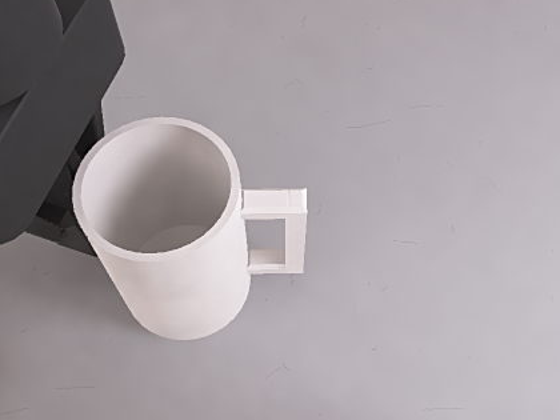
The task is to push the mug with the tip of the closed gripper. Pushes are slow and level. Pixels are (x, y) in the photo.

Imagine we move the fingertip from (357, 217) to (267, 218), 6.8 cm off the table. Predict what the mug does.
It slides along with almost no turn.
